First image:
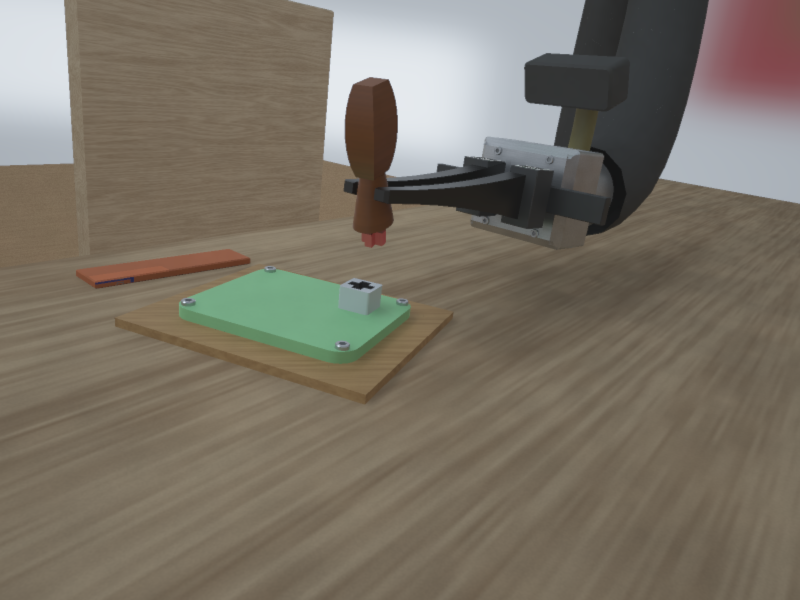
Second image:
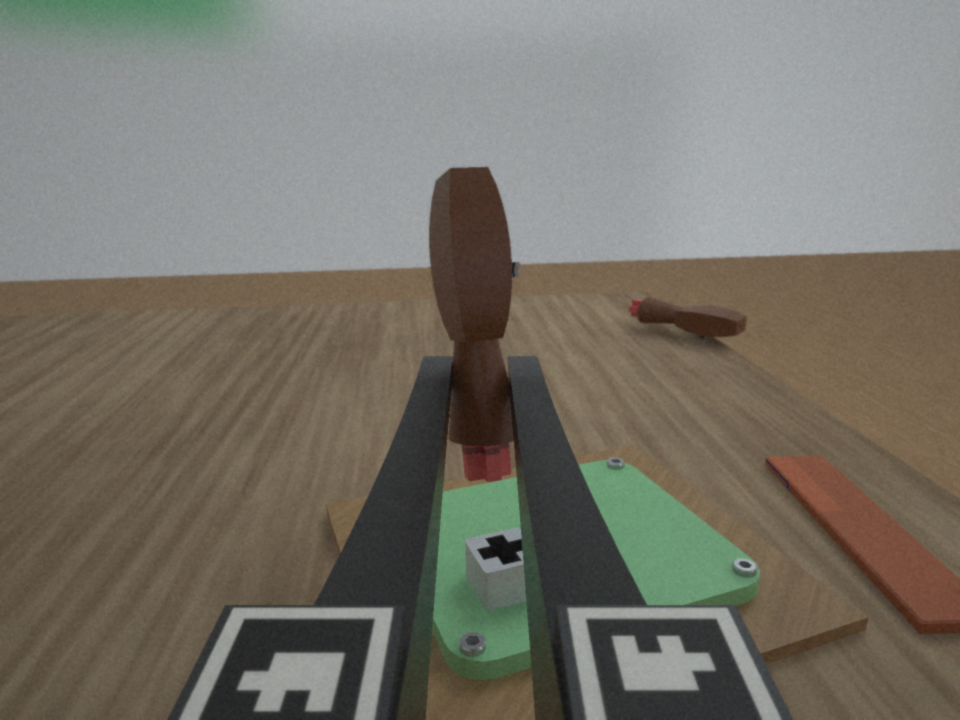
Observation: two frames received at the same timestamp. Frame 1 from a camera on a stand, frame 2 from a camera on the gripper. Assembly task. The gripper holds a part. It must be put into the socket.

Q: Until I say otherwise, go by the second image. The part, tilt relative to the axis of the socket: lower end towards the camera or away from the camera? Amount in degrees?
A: towards, 13°

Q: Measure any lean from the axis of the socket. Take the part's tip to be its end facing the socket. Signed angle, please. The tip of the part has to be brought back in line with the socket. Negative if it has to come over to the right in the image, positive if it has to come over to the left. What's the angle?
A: 5°

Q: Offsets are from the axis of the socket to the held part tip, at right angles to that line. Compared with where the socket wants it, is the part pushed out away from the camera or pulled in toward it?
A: Pulled in

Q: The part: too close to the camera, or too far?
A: Too close

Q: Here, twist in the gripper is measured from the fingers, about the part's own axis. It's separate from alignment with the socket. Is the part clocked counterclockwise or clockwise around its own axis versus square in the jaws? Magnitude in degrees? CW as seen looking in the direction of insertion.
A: counterclockwise, 17°

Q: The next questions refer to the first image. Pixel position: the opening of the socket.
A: (361, 285)

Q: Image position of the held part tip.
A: (373, 242)

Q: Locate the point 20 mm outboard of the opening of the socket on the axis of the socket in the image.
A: (365, 244)

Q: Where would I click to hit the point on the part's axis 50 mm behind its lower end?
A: (371, 134)

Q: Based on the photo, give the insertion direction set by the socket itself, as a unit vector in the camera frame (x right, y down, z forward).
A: [-0.12, 0.94, 0.33]

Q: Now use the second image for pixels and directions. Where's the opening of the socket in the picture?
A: (503, 549)

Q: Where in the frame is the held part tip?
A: (488, 476)

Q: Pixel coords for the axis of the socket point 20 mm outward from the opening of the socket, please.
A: (502, 478)

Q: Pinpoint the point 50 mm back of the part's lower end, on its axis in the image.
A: (469, 266)

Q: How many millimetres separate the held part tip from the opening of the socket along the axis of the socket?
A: 22 mm

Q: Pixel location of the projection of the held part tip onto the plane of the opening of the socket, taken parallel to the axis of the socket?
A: (489, 553)

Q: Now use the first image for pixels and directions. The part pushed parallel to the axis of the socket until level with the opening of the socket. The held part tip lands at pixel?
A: (369, 287)
